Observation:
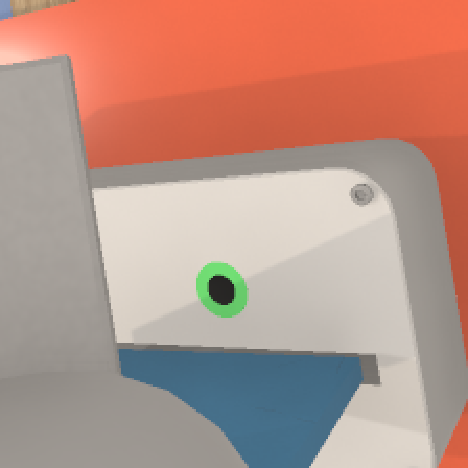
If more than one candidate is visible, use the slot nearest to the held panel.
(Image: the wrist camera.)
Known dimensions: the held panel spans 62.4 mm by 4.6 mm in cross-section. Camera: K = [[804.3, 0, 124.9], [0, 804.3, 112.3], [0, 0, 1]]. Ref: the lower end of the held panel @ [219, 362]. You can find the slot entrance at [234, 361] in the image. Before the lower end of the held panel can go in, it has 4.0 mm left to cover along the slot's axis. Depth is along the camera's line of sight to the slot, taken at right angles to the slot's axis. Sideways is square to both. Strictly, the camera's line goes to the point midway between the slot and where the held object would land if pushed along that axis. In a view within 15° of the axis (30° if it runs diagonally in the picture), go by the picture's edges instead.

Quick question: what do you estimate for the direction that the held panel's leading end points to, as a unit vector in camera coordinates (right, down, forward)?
[0.51, -0.15, 0.85]
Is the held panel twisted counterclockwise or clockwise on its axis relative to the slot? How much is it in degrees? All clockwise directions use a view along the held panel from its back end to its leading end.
0°
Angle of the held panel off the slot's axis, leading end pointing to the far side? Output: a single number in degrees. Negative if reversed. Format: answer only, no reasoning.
1
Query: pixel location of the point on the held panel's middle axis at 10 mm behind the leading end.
[199, 381]
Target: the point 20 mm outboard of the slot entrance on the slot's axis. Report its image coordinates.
[191, 400]
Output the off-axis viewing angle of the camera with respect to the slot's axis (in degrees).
36
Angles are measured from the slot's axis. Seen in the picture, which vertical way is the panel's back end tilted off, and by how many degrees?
Down, 2°
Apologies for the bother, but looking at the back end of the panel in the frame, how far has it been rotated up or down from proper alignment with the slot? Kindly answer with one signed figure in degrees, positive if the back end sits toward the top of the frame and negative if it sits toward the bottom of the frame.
-2°
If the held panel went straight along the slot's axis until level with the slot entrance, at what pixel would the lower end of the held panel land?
[227, 354]
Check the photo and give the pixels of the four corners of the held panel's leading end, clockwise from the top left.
[99, 347], [359, 356], [363, 379], [103, 366]
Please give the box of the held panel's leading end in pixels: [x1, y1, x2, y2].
[99, 347, 363, 379]
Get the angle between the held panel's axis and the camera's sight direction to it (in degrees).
35
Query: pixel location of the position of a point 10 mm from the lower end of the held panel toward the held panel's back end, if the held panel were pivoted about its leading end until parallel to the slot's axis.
[197, 381]
